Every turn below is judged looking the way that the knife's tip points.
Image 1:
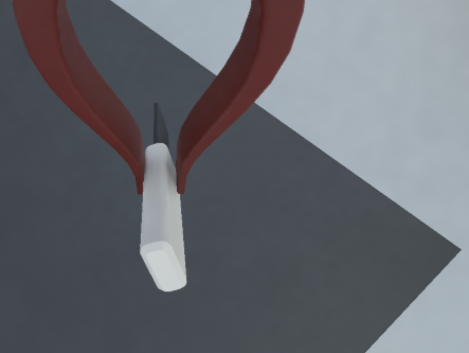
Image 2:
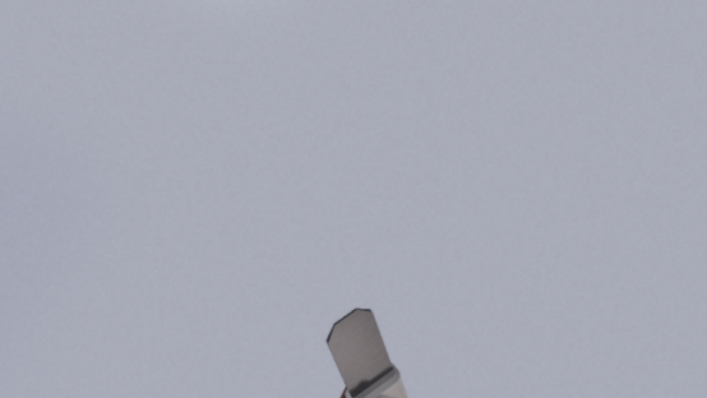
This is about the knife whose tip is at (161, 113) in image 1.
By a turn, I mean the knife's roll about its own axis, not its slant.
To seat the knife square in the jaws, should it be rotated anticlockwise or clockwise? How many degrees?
Clockwise, 18.0 deg
